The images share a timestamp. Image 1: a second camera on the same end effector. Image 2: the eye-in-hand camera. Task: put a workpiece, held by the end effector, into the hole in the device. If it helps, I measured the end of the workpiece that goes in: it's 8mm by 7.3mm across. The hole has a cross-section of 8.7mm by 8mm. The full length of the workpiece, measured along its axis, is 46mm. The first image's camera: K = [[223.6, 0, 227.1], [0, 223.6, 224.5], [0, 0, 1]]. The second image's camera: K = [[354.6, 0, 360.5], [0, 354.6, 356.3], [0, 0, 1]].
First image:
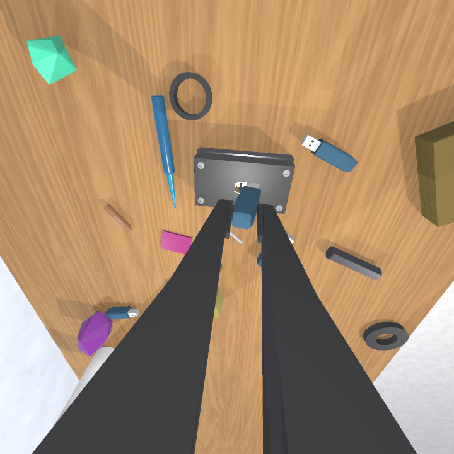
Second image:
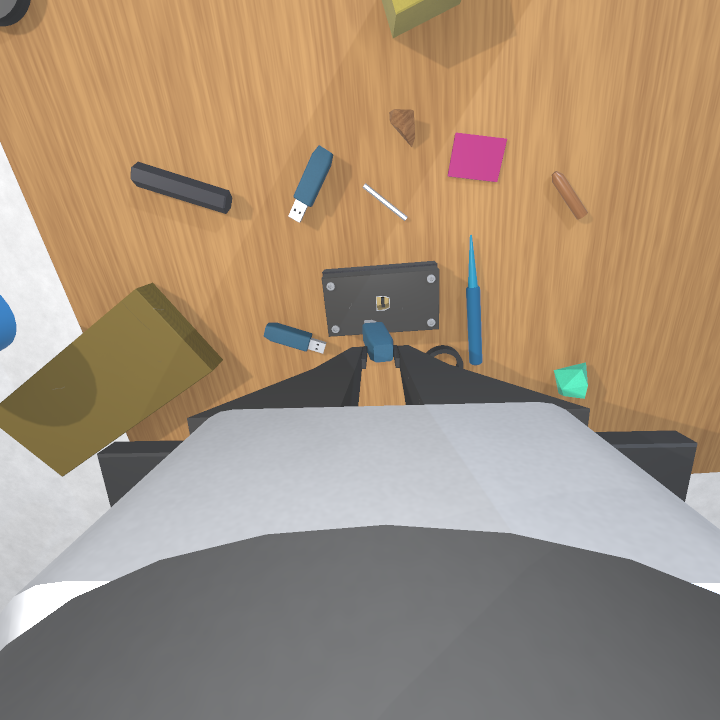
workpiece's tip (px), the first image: [253, 188]
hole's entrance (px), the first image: [240, 187]
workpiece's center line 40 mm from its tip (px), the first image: [243, 215]
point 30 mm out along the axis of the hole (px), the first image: [238, 204]
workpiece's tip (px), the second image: [370, 325]
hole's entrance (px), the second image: [383, 303]
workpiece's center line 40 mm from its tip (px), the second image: [381, 349]
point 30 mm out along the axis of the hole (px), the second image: [384, 316]
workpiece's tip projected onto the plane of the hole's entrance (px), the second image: [370, 316]
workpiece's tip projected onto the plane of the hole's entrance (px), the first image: [253, 178]

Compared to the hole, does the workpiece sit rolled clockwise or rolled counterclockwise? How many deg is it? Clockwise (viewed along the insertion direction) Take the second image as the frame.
clockwise, 2°

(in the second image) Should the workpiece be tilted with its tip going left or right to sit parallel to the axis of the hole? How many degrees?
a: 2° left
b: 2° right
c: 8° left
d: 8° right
d

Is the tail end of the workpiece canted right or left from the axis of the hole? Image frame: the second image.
right

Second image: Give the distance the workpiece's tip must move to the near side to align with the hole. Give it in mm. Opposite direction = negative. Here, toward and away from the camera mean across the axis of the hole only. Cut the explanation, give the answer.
+8.4

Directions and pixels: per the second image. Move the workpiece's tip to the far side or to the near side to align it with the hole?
near side

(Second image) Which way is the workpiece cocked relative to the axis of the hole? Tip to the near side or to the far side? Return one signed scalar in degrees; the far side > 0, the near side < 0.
0
